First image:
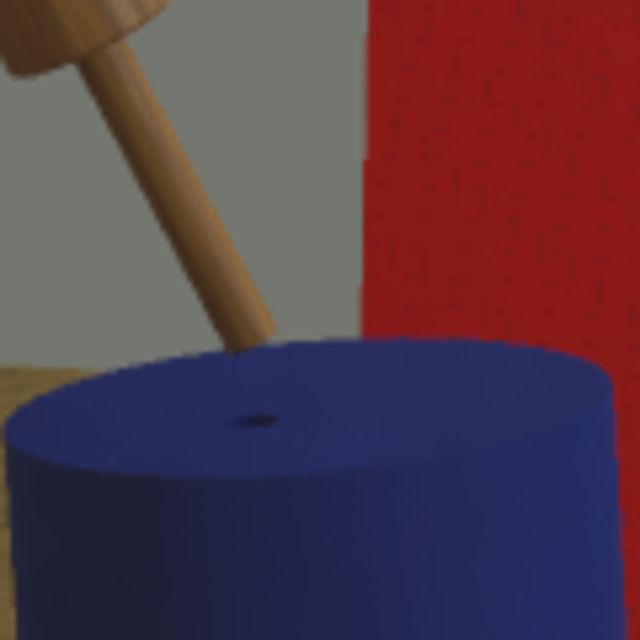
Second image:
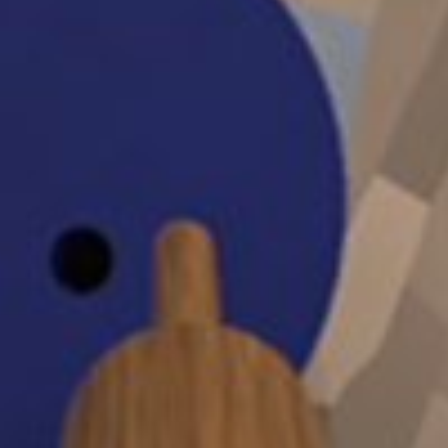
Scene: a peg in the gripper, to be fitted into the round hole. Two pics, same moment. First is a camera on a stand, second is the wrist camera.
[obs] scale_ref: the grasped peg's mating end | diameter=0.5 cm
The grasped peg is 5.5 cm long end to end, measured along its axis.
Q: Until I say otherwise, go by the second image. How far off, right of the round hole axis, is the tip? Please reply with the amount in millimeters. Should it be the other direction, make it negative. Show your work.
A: Tip at (182, 250), round hole at (81, 260)
Gap along the axis ≈ 9.3 mm
Pushed straight in, it lands at (182, 254)
Its miss has a component of 100.2 px right
Scale that way ≈ 11.64 px/mm
Offset = 100.2 / 11.64 = 8.6 mm
=> 8.6
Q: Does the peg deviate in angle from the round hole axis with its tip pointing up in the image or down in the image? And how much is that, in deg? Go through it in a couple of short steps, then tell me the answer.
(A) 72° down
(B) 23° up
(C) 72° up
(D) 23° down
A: Tip at (182, 250)
20 mm back along its center line: (187, 363)
If it were straight, that would be at (184, 239)
The difference has a component of 123.3 px down in the image
At about 15.67 px/mm, that's 123.3 / 15.67 = 7.9 mm
Its tail end leans asin(7.9 / 20) = 23° that way, so its tip points up in the image
=> B
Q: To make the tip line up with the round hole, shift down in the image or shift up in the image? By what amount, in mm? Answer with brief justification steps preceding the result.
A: Tip at (182, 250), round hole at (81, 260)
Gap along the axis ≈ 9.3 mm
Pushed straight in, it lands at (182, 254)
Its miss has a component of 5.0 px up in the image
Scale that way ≈ 12.49 px/mm
Offset = 5.0 / 12.49 = 0.4 mm
=> Down, 0.4 mm
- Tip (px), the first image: (253, 342)
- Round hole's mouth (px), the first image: (248, 421)
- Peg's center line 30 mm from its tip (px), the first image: (101, 54)
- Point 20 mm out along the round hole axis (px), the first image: (235, 209)
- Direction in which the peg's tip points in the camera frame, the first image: [0.41, 0.88, 0.24]
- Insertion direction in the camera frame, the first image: [0.03, 0.99, 0.14]
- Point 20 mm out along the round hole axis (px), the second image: (68, 251)
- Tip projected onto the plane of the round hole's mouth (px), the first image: (259, 441)
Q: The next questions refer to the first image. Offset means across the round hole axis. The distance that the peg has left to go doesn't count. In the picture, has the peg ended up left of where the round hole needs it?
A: No
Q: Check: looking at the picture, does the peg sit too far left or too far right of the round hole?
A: Too far right
